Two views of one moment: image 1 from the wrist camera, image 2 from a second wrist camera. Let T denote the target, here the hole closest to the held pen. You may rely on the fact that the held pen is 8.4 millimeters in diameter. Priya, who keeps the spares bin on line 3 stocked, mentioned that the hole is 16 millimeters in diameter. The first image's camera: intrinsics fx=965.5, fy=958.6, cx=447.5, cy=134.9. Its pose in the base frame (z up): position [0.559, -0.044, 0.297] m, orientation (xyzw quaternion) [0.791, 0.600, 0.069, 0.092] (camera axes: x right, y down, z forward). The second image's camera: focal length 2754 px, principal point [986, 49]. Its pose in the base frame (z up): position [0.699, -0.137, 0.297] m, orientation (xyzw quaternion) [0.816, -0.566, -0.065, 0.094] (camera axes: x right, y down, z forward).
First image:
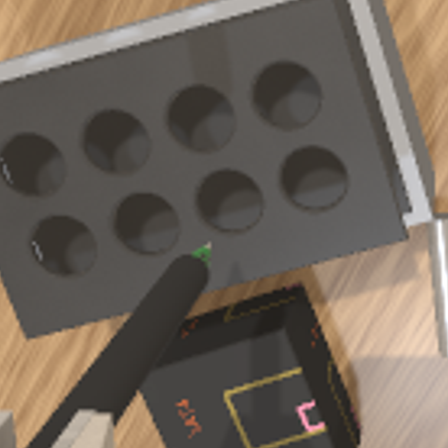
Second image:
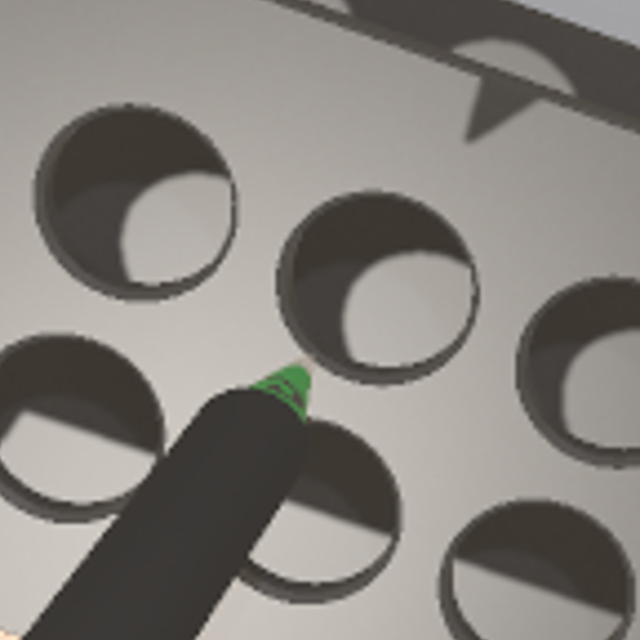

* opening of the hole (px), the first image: [228, 202]
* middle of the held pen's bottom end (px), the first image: [209, 245]
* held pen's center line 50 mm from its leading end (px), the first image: [138, 345]
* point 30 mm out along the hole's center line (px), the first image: [197, 244]
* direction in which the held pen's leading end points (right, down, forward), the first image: [0.00, -0.23, 0.97]
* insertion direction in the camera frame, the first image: [0.00, -0.23, 0.97]
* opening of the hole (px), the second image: [377, 289]
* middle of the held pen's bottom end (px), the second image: [308, 360]
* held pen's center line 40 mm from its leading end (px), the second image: [154, 578]
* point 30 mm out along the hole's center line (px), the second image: [291, 415]
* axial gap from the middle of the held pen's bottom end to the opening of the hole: 24.9 mm
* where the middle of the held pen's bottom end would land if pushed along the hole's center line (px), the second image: [378, 261]
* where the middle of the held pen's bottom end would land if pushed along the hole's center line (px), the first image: [234, 210]
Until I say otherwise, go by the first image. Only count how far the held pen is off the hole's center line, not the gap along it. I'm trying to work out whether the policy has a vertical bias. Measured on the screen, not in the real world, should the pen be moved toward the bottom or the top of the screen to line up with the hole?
Top
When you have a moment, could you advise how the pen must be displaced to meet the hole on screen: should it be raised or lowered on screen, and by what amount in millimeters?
Raised, 2.1 mm
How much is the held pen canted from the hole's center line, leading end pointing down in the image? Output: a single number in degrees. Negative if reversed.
0
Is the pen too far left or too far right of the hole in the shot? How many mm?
Right, 1.3 mm
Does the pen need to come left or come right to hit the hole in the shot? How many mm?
Left, 1.3 mm
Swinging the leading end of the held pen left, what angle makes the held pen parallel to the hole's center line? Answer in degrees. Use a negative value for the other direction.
0
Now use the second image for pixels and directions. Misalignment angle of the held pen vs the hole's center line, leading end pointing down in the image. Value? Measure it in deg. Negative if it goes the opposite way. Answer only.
0
